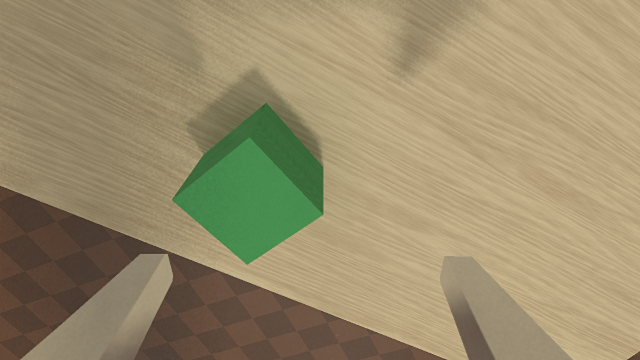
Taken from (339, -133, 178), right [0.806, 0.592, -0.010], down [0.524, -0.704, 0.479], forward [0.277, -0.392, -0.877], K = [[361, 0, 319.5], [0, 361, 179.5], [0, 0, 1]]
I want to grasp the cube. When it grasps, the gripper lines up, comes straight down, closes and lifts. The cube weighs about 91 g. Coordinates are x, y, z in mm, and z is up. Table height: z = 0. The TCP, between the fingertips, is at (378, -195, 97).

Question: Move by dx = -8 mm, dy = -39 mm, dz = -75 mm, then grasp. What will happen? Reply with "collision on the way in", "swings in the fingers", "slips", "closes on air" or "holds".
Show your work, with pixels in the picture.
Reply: Open fingertips: (177, 205) and (333, 205)
Their height above the table: 23 mm
Way in: clear.
The fingers overlap it by 24 mm from their tips.
They meet a corner or a slope.
That's too steep for friction to hold.
Answer: slips

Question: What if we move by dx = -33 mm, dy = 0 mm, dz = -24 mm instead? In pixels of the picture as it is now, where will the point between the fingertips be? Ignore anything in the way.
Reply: (225, 168)

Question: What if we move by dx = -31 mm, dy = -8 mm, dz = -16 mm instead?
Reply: (213, 202)

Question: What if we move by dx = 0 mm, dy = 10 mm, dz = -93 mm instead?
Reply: (325, 127)

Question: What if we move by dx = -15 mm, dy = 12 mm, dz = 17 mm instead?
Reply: (279, 257)
